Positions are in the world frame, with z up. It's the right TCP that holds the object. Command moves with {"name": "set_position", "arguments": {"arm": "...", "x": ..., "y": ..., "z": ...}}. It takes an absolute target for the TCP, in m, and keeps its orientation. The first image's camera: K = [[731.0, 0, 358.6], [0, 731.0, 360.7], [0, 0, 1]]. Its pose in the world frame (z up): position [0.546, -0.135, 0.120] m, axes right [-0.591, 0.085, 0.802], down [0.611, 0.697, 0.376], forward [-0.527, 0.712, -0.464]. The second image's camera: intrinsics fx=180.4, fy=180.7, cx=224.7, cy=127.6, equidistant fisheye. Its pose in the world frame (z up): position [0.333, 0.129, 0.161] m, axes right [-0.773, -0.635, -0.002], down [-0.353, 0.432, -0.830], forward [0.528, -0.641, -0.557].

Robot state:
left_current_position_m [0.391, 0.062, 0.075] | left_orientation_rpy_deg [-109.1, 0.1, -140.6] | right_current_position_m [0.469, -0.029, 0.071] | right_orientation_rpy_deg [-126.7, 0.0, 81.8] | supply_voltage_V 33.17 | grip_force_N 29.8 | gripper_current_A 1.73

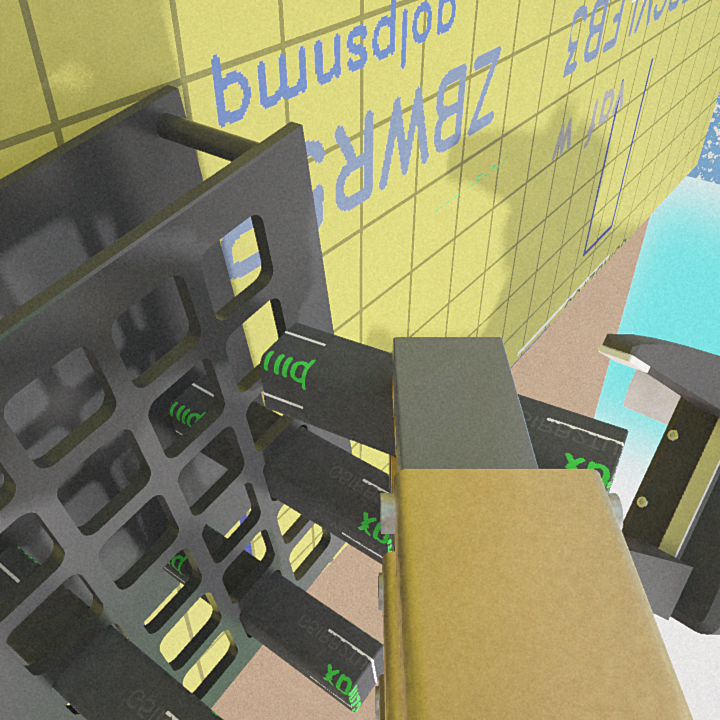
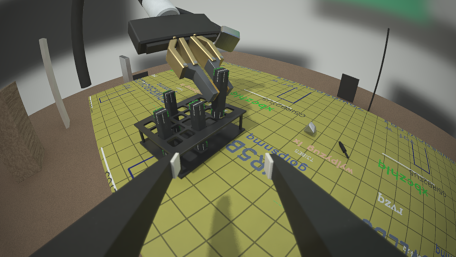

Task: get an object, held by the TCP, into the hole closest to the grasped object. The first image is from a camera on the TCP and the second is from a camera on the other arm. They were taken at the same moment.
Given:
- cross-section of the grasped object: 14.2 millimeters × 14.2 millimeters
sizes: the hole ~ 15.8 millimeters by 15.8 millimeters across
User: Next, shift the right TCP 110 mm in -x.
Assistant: {"name": "set_position", "arguments": {"arm": "right", "x": 0.359, "y": -0.029, "z": 0.071}}
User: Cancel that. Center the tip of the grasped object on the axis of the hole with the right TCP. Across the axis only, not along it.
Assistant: {"name": "set_position", "arguments": {"arm": "right", "x": 0.471, "y": -0.035, "z": 0.071}}
